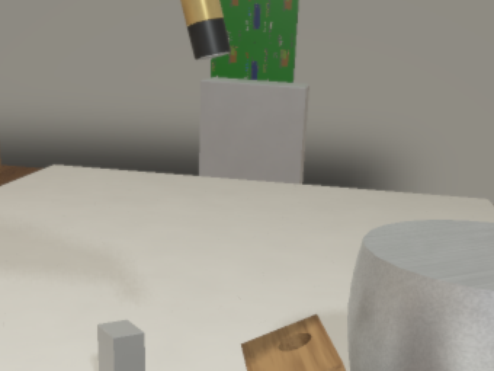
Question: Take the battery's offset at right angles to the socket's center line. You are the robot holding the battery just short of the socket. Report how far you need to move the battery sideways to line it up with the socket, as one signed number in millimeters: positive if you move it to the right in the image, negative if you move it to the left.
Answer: -7.9 mm
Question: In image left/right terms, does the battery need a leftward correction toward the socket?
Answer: Yes
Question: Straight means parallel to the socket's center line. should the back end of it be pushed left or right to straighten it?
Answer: left
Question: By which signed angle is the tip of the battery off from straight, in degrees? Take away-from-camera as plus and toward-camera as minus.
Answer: -6.2°
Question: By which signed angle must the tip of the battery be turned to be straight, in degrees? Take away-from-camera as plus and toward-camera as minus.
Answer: +6.2°
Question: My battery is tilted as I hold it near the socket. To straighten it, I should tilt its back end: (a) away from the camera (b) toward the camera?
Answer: b
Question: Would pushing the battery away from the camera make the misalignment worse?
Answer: Yes
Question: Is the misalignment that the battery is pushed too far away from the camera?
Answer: Yes
